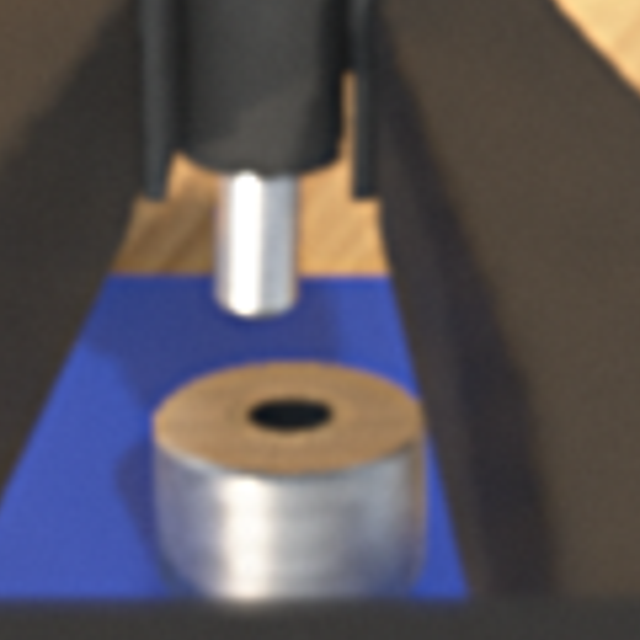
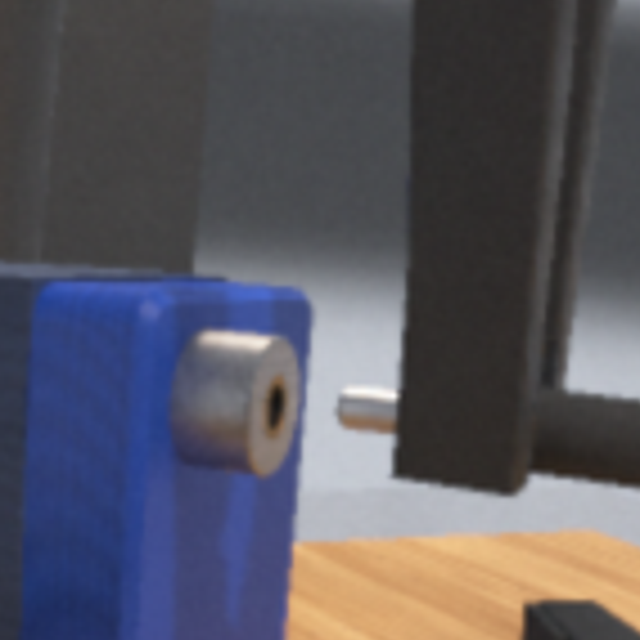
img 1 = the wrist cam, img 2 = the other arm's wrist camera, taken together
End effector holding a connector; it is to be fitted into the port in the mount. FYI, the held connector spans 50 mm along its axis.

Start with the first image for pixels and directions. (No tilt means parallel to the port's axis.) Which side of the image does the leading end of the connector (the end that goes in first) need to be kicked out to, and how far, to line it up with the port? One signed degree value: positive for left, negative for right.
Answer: -2°
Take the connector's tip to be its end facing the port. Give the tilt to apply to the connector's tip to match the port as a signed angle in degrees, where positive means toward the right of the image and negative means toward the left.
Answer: +2°
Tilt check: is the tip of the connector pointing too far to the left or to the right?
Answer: left
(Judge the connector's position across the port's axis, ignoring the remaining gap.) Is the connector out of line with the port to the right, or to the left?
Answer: left
